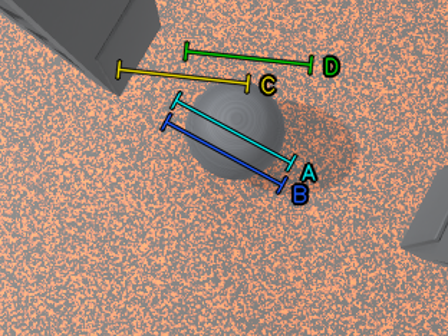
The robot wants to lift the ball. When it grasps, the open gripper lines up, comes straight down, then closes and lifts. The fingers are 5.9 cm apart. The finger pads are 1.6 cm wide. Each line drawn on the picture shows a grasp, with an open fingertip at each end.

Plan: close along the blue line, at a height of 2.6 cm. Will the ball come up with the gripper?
Yes
